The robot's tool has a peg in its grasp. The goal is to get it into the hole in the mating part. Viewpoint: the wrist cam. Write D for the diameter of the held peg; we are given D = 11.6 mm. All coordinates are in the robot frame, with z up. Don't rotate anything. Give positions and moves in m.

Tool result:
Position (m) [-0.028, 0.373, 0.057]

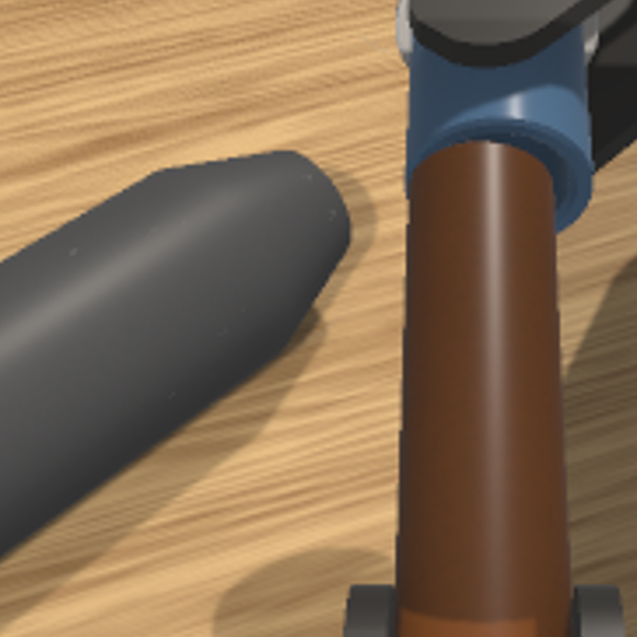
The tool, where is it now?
[-0.028, 0.373, 0.057]
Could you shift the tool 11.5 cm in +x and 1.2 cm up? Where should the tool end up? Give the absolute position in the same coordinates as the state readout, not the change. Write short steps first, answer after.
Now at [-0.028, 0.373, 0.057]
Move by [0.115, 0.000, 0.012]
x: -0.028 + 0.115 = 0.087
y: 0.373 + 0.000 = 0.373
z: 0.057 + 0.012 = 0.069
So: [0.087, 0.373, 0.069]
